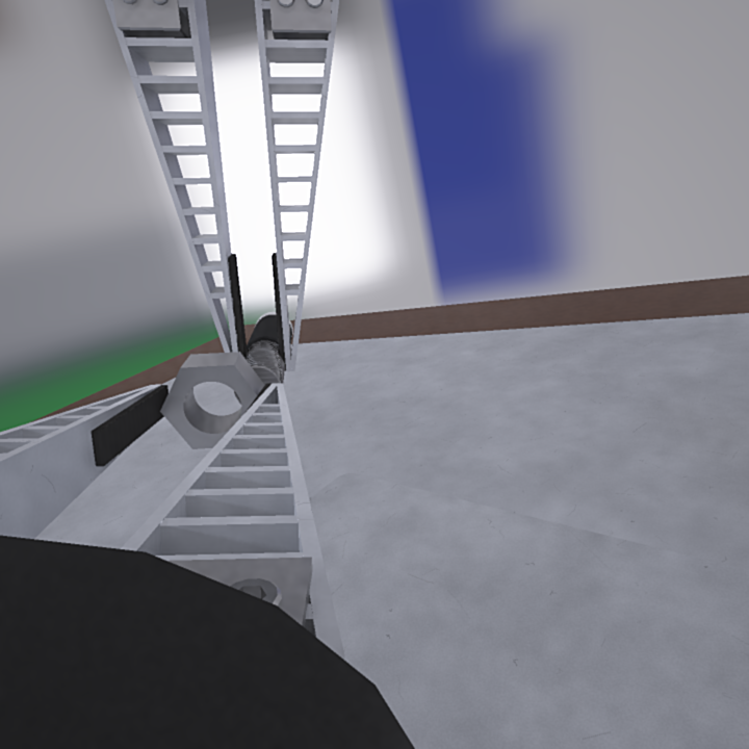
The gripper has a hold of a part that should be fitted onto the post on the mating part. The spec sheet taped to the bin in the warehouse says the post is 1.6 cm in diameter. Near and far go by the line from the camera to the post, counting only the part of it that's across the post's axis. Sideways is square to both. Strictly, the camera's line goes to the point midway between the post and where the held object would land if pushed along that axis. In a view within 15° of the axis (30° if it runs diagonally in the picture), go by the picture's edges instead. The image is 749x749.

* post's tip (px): x=257, y=388
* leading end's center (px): x=220, y=391
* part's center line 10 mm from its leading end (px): x=215, y=403
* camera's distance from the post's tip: 17.1 cm
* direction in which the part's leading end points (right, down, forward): [-0.12, -0.32, 0.94]
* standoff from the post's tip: 0.35 cm
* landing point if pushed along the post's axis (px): x=222, y=388
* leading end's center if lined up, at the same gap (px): x=256, y=392

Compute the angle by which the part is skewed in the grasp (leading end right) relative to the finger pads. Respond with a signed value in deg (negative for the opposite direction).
-5

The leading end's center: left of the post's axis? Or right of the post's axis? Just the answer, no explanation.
left

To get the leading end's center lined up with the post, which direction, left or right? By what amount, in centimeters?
right, 1.05 cm

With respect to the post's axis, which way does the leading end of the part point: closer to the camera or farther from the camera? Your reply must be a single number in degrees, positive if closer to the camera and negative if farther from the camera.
2
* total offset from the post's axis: 1.12 cm
